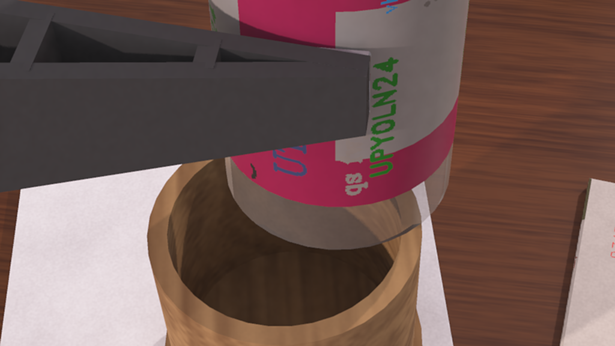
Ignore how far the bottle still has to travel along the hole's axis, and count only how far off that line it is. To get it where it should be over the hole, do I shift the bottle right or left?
left
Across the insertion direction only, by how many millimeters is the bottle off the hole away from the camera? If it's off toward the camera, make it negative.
+6.3 mm
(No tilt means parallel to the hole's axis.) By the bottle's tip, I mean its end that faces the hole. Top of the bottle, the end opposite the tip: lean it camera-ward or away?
Camera-ward
